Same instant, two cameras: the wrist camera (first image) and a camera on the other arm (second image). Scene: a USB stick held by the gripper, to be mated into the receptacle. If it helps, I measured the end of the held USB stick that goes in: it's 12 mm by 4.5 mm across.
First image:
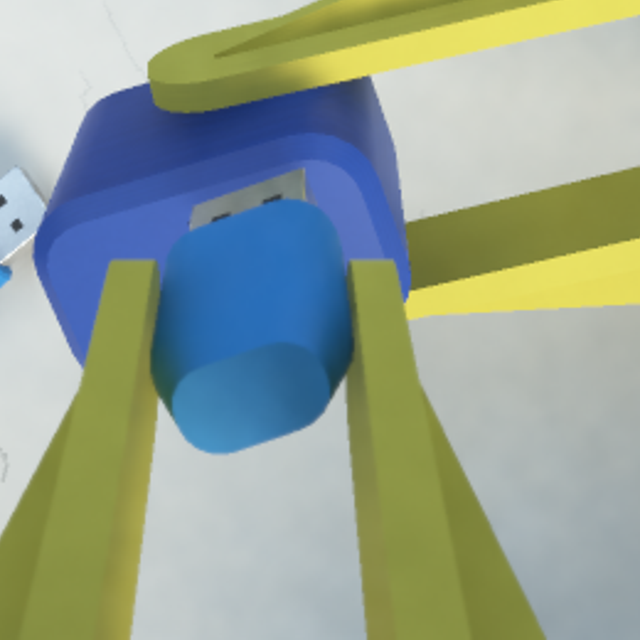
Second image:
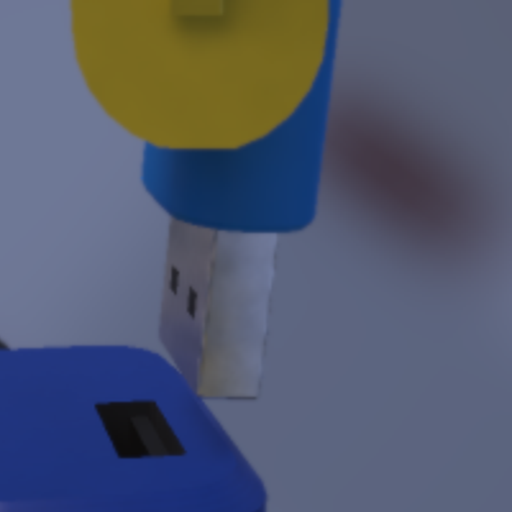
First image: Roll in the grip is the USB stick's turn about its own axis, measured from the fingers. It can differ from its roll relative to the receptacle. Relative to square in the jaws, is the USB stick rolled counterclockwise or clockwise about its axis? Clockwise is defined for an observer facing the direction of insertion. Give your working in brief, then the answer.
Across its tip, its midline runs from (199, 225) to (310, 186)
Square in the fingers, that would run from (195, 205) to (314, 206)
So it's rolled about 21° counterclockwise
Answer: Counterclockwise
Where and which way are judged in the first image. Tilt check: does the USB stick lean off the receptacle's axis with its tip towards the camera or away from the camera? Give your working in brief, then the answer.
Tip at (254, 205)
30 mm back along its center line: (251, 369)
If it were straight, that would be at (235, 405)
The difference has a component of 36.3 px towards the camera
At about 10.97 px/mm, that's 36.3 / 10.97 = 3.3 mm
Its rear end leans asin(3.3 / 30) = 6° that way, so its tip points away from the camera
Answer: Away
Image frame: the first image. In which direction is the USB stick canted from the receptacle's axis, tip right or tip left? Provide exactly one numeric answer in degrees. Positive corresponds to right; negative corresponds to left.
-2
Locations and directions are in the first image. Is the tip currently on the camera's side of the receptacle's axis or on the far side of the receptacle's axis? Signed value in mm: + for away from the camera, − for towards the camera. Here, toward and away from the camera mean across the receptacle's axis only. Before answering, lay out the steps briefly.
The first image: tip at (254, 205), receptacle at (249, 224)
The second image: tip at (205, 368), receptacle at (137, 427)
Let g be the gap along the axis, d the offset away from the first image's camera, and s the offset to the right in the first image
s ≈ 0.4 mm
In the first image it looks -1.8 mm out along the axis: 0.52 g + 0.86 d = -1.8
In the second image it looks 4.2 mm out along the axis: 0.94 g + 0.08 d - 0.32 s = 4.2
Solving: g = 5.0 mm, d = -5.1 mm
Answer: -5.1
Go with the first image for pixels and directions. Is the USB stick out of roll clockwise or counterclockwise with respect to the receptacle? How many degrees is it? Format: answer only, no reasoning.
Counterclockwise, 2°
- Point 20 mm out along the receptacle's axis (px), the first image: (237, 341)
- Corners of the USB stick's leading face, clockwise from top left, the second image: (157, 339), (214, 340), (260, 400), (195, 399)
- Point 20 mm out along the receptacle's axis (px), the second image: (135, 157)
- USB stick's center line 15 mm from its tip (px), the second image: (228, 163)
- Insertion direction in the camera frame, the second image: [0.01, 0.99, 0.14]
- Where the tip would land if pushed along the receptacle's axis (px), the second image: (205, 435)
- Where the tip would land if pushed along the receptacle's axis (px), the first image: (257, 181)
